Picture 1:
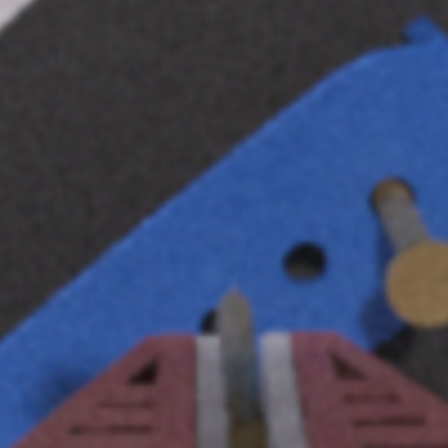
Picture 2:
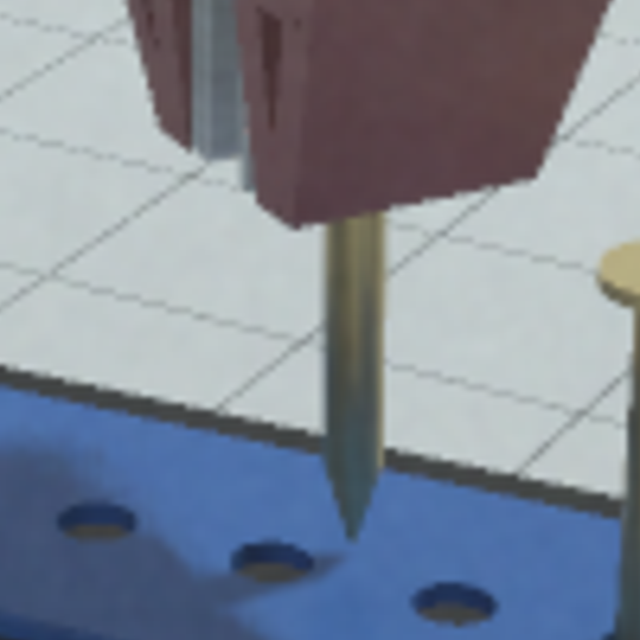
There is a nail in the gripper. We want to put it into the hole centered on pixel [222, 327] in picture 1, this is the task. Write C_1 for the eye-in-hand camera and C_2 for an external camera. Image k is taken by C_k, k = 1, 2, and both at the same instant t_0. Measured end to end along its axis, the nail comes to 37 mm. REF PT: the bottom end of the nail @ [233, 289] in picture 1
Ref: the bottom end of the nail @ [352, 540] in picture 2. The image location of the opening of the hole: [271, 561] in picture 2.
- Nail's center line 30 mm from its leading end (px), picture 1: [244, 427]
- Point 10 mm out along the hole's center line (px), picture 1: [224, 367]
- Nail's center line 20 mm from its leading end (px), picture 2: [355, 242]
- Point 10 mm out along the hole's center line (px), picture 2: [274, 415]
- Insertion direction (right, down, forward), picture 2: [0.05, 0.91, 0.42]
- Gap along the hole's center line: 0.9 mm
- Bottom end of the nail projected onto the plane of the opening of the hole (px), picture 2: [351, 554]
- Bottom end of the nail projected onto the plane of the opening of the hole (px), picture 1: [232, 286]

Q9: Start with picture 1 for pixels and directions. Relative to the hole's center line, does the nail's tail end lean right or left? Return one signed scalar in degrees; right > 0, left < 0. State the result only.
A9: 0.1

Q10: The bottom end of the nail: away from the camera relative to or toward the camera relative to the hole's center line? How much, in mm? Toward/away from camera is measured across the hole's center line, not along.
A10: Toward, 4.8 mm

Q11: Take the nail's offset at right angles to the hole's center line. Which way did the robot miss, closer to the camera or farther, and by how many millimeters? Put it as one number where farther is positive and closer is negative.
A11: -4.8 mm

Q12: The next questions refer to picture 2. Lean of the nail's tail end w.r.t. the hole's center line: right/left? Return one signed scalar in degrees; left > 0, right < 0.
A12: 0.9

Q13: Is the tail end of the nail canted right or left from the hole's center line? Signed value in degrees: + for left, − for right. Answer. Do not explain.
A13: 0.9
